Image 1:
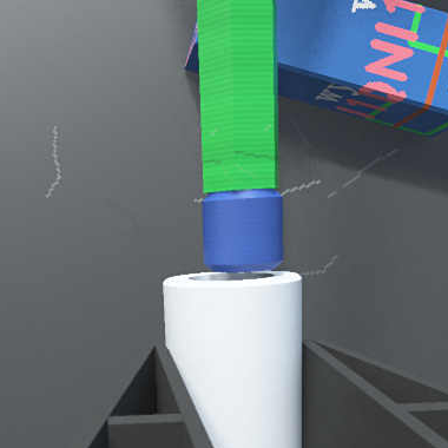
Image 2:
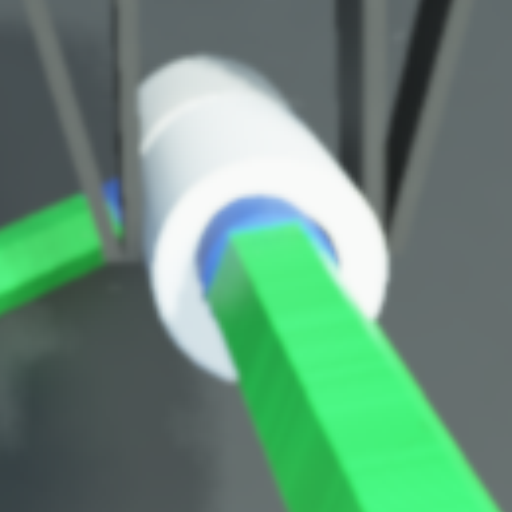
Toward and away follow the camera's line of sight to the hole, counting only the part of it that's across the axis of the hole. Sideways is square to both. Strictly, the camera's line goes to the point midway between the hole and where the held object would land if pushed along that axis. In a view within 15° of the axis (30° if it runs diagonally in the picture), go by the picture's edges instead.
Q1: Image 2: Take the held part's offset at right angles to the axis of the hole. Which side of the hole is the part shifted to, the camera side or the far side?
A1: The camera side, 2 mm.
